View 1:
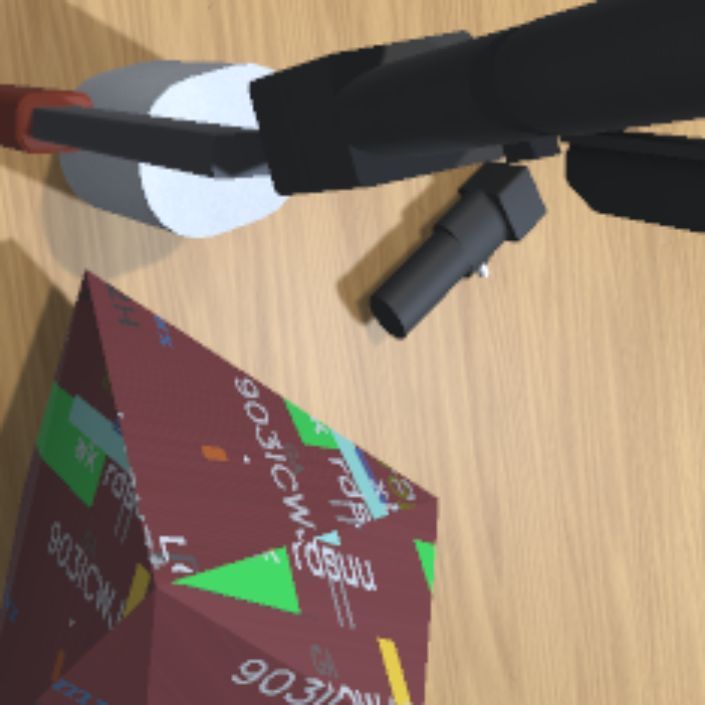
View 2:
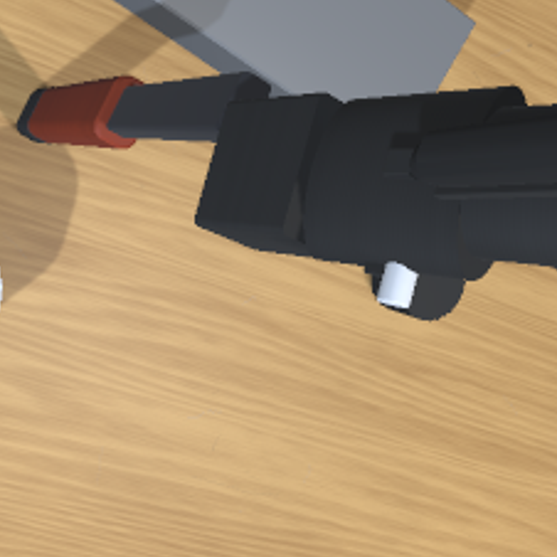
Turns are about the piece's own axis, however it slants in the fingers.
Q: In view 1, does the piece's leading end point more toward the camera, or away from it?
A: Away

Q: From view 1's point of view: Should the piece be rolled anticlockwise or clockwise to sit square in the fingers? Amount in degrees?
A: 8 degrees clockwise
